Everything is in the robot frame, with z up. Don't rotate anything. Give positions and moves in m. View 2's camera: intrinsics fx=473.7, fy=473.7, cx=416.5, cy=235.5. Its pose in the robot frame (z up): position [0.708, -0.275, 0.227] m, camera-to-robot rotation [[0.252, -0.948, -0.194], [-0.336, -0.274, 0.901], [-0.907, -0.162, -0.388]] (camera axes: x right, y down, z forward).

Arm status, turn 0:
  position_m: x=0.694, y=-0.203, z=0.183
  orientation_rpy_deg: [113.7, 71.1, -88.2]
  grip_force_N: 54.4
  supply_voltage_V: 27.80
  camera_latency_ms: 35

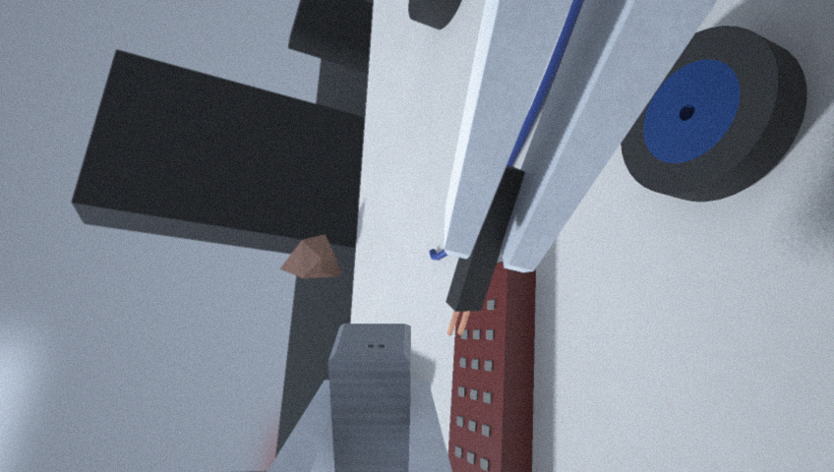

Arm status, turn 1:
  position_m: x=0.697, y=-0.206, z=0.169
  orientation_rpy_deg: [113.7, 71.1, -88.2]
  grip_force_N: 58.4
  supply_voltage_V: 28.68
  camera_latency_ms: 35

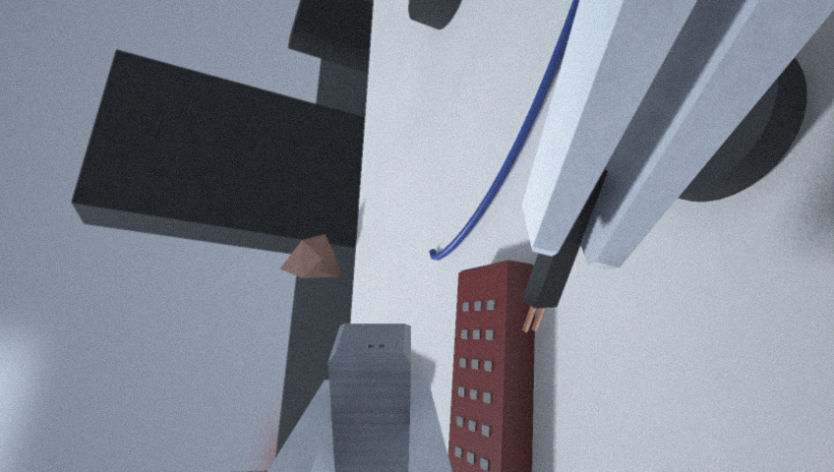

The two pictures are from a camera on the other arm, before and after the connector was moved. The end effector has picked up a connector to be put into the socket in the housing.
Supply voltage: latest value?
28.68 V
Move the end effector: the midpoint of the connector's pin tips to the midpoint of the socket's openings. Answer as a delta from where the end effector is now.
x=-0.016, y=0.020, z=0.022
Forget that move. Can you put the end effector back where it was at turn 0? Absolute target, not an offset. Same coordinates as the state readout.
x=0.694, y=-0.203, z=0.183
